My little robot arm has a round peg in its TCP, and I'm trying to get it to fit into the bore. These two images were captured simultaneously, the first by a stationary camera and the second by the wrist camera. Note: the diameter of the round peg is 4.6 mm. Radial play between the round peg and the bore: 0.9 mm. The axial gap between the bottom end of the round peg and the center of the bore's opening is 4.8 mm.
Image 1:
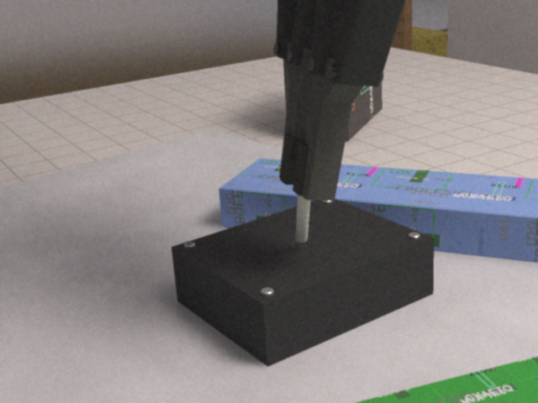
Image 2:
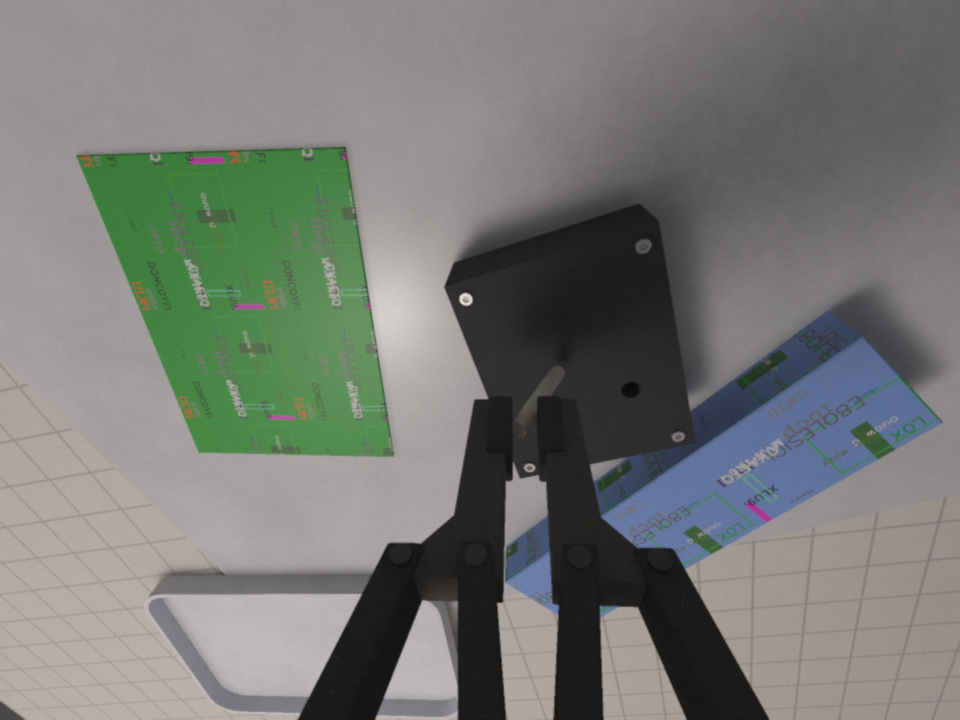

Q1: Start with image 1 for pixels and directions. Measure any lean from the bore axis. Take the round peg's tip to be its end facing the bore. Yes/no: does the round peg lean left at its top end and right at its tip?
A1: no
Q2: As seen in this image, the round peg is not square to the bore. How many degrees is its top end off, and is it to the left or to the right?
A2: 5 degrees, to the right
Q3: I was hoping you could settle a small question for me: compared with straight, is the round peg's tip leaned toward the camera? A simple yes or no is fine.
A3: No
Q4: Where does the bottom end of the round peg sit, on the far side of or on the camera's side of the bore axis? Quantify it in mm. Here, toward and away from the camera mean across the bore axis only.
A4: 27 mm to the camera's side
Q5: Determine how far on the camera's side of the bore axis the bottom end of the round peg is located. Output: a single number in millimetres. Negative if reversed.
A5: 27
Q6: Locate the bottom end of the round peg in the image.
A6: (301, 238)
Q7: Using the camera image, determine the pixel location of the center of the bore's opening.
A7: (302, 223)
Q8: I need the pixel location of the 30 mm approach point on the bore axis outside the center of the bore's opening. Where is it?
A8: (299, 155)
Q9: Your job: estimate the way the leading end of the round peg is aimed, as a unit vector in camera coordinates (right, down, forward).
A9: [-0.02, 0.74, 0.67]
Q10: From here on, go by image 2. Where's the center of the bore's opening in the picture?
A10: (630, 389)
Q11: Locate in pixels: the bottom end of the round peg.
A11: (558, 371)
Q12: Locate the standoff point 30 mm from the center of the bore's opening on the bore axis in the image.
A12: (652, 447)
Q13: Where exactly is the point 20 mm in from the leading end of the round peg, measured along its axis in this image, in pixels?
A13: (537, 401)
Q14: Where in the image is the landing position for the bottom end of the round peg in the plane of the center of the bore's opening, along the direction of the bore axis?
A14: (557, 364)
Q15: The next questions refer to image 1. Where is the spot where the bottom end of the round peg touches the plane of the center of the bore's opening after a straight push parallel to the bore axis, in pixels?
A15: (301, 250)
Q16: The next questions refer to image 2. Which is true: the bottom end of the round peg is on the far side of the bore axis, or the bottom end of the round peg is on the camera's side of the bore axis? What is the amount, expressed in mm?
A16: 17 mm to the camera's side
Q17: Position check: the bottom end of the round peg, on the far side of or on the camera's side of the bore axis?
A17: camera's side
